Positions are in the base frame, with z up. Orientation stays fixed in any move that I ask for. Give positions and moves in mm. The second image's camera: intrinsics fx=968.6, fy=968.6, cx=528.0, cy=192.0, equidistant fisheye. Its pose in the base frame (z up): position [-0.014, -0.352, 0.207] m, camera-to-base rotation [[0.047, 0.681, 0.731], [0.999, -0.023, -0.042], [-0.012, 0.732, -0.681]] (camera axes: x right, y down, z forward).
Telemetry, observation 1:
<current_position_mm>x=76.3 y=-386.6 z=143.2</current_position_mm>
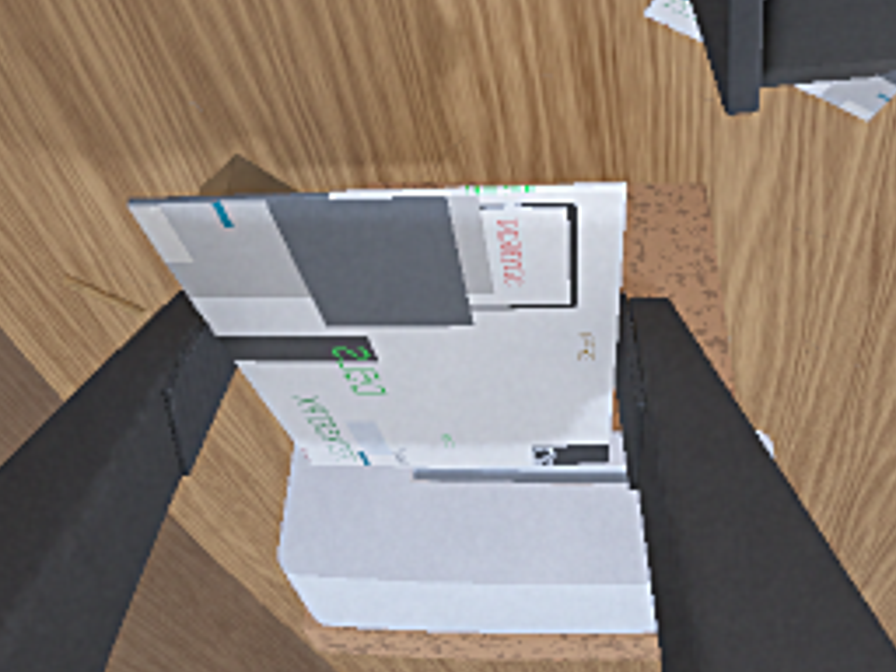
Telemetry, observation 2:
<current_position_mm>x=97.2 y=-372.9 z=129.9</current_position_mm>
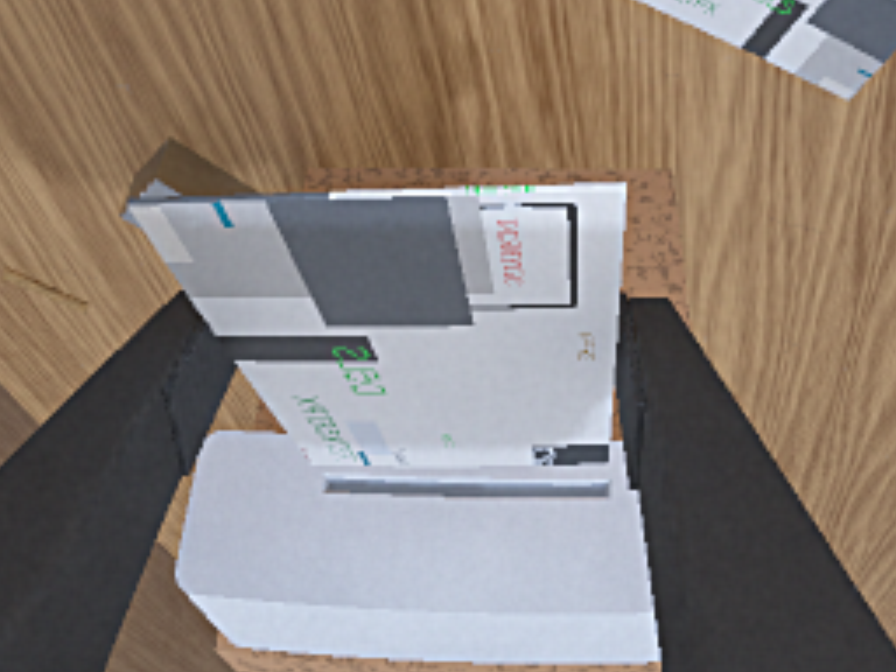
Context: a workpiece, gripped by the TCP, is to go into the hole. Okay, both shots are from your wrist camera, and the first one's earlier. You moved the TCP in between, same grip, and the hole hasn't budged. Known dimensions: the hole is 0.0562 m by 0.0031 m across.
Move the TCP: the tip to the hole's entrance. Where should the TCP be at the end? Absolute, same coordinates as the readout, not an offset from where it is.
x=115.5 y=-373.6 z=125.9
